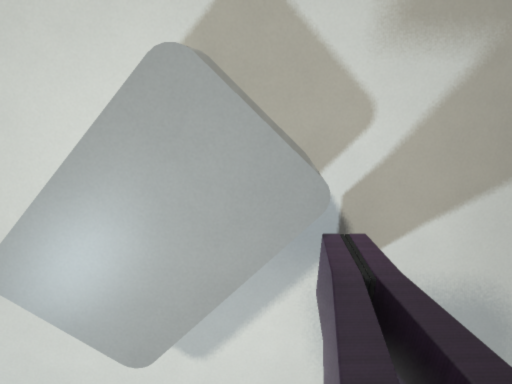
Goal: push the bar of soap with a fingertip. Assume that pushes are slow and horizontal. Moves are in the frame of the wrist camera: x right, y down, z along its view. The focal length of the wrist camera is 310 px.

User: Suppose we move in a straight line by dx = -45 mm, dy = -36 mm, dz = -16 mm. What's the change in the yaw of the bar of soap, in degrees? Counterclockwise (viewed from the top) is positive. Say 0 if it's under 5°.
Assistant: 48

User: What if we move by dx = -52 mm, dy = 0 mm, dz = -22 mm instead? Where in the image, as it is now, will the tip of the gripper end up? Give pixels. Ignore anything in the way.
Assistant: (138, 287)
